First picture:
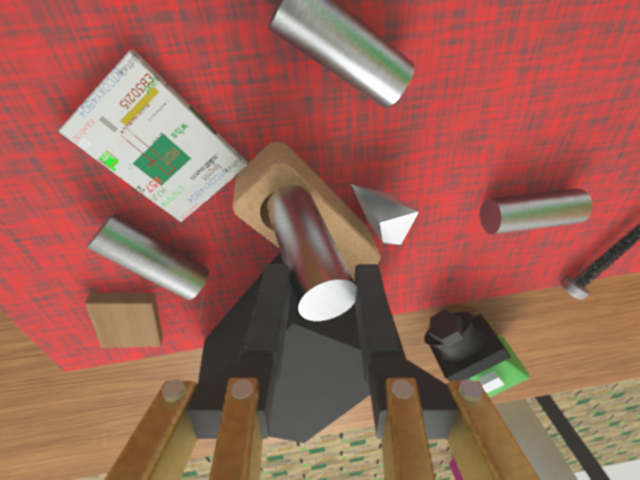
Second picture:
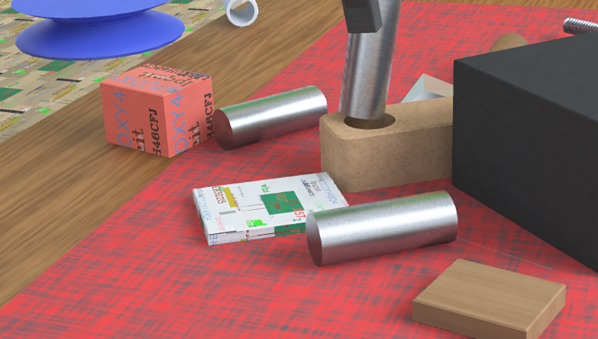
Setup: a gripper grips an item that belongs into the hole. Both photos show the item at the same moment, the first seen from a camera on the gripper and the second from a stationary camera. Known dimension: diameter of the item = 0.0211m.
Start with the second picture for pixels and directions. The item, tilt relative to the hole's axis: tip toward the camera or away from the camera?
toward

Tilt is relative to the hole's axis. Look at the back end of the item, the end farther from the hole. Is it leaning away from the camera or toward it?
Away

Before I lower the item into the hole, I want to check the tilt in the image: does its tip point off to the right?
No

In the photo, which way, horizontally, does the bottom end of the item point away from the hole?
Left

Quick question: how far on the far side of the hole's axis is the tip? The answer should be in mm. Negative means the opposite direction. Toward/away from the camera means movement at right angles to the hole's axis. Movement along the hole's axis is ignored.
+4.0

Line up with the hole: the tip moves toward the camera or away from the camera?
toward
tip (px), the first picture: (290, 205)
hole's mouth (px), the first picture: (285, 212)
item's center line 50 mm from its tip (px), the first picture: (324, 288)
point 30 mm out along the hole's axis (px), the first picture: (290, 252)
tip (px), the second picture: (361, 113)
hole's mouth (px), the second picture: (369, 120)
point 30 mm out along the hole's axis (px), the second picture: (368, 56)
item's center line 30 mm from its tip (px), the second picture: (370, 48)
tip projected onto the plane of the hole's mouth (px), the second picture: (361, 117)
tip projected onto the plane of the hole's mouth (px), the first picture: (290, 202)

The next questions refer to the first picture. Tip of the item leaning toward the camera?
Yes

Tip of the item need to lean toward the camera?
No

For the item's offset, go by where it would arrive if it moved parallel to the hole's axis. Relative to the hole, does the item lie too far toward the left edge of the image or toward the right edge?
It lies too far toward the right edge.

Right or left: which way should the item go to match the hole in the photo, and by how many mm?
Left, 2.7 mm

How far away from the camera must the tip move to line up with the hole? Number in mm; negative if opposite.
+4.7

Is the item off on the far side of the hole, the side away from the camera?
No
